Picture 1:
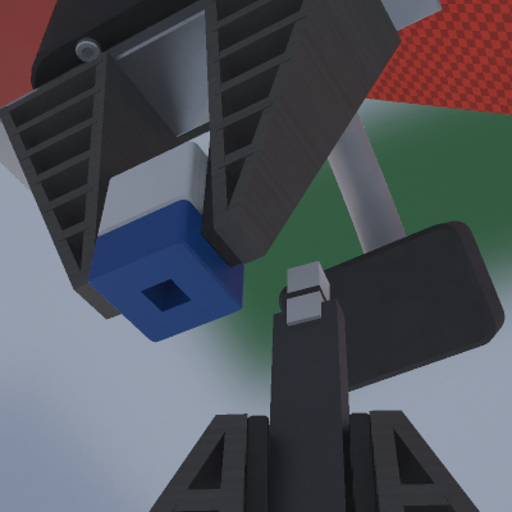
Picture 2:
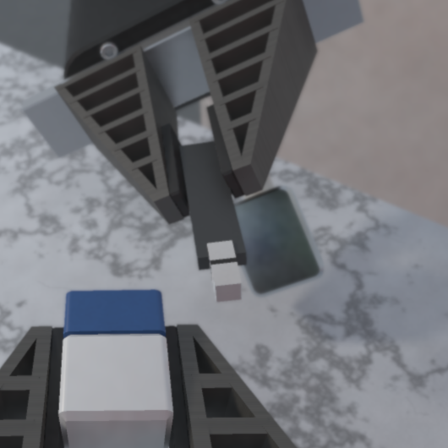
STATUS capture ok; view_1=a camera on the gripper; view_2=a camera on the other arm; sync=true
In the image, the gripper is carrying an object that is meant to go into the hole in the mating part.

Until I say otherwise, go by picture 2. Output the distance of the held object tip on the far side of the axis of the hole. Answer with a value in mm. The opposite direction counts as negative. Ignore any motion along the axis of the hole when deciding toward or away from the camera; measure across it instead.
-4

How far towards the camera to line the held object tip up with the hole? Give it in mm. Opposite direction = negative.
-4

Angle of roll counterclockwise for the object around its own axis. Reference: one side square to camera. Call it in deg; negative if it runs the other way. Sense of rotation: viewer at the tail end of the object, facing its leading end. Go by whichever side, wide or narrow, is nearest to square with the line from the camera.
6

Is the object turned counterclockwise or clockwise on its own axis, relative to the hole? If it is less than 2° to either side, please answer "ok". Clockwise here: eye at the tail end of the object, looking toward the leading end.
clockwise

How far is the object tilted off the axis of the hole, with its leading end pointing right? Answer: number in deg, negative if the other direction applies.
0

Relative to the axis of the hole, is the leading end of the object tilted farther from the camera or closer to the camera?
closer

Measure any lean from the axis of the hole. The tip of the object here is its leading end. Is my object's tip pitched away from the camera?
No.

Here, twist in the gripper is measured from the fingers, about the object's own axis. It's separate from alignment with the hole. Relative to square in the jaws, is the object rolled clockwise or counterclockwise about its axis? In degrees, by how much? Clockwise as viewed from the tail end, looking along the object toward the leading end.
18° counterclockwise

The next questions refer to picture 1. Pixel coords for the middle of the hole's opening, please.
(166, 295)

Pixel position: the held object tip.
(308, 275)

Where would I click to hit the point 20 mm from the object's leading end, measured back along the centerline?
(309, 382)

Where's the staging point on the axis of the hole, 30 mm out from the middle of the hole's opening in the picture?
(143, 473)

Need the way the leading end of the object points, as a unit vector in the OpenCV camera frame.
[0.01, -0.68, 0.74]

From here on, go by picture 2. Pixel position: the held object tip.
(228, 292)

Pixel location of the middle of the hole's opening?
(114, 316)

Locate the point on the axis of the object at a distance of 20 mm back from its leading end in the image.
(213, 219)

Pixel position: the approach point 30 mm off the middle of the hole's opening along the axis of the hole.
(112, 207)

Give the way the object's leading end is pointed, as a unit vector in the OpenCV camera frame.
[-0.01, 0.66, -0.75]

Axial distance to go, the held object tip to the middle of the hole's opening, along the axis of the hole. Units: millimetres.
0 mm

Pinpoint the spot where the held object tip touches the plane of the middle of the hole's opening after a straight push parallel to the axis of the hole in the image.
(229, 294)

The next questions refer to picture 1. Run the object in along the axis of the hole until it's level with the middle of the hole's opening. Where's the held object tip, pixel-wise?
(308, 273)
